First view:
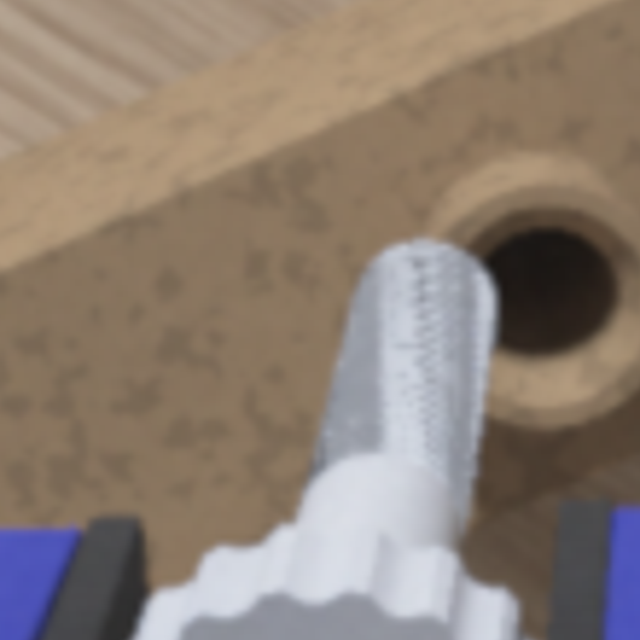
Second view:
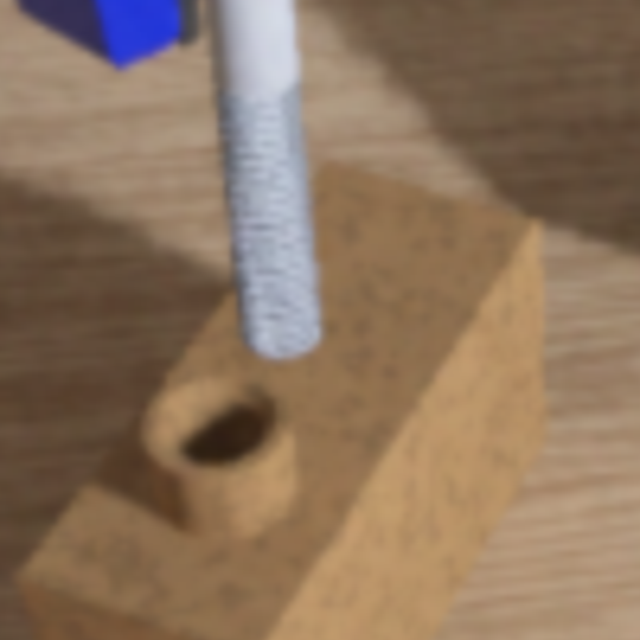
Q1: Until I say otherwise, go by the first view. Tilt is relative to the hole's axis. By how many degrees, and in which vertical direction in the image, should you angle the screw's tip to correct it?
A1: 7° down

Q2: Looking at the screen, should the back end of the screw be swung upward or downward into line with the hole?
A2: upward

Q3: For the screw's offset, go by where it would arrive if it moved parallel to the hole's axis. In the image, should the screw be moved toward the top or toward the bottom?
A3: Bottom

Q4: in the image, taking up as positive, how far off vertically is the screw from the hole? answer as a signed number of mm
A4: +2.5 mm

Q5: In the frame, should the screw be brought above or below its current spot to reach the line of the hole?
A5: Below

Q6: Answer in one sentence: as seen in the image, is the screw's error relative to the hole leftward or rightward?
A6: Its error is leftward.

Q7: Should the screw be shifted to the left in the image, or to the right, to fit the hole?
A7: It should be shifted to the right.

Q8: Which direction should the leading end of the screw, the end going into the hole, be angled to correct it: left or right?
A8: left

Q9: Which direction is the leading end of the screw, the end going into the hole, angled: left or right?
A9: right
